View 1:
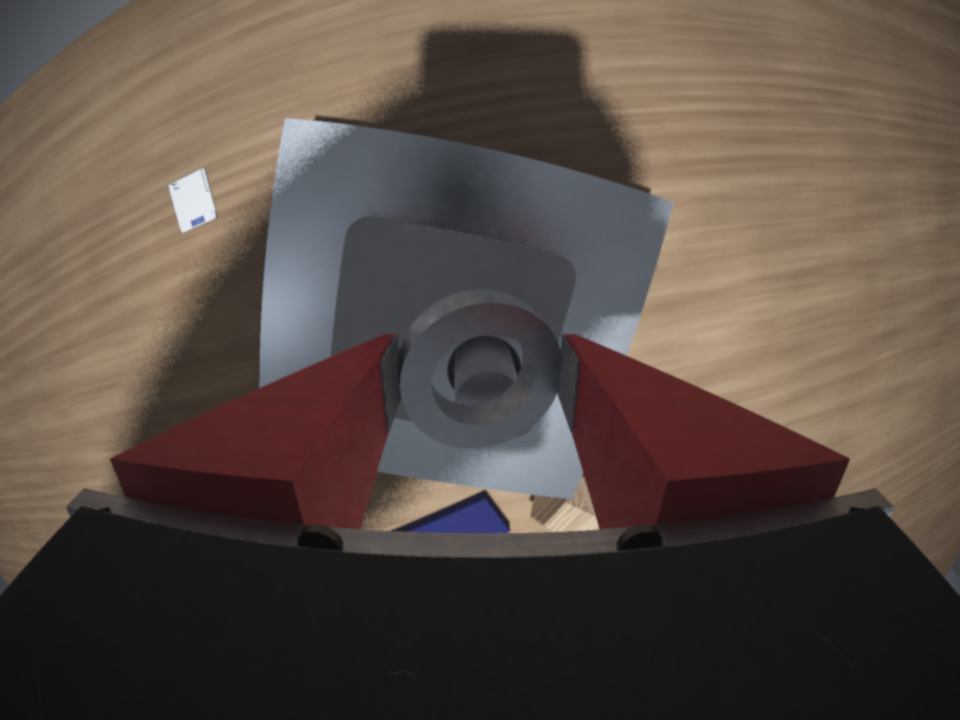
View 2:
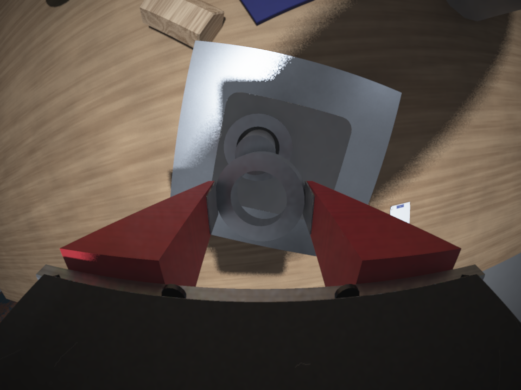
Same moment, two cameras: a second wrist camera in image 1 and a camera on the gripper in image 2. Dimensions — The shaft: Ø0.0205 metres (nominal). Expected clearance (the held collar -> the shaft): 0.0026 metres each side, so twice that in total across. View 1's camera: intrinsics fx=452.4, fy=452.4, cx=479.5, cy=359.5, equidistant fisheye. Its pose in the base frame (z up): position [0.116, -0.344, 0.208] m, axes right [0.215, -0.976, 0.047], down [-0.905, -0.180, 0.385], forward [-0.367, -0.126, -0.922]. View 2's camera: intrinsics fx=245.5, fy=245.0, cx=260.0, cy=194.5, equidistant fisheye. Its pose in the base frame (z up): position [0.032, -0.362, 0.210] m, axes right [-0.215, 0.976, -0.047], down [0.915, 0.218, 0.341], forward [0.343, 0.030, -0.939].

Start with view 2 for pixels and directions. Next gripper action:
Tilt the held collar's back end 10° right and 5° toward the bottom of the picture, pivoting on its leading end. Move the held collar 0.42 cm left and 1.70 cm toward the top of the picture. Then push it straight on.
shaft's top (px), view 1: (489, 403)
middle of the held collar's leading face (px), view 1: (475, 363)
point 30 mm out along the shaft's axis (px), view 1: (497, 462)
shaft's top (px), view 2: (255, 155)
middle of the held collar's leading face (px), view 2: (262, 193)
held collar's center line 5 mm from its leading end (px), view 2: (260, 196)
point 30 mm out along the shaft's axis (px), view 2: (249, 169)
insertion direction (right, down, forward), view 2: [0.05, -0.34, 0.94]
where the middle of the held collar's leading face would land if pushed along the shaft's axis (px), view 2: (263, 187)
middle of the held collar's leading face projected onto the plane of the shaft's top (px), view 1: (474, 350)

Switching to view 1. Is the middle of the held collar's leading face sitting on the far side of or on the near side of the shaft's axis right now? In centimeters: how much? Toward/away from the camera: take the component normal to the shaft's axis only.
near side, 1.73 cm

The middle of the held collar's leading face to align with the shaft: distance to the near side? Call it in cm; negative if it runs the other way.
-1.73

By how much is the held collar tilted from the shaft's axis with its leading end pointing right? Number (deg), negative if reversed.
-9

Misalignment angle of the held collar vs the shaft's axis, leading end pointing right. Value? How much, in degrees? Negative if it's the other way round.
-9
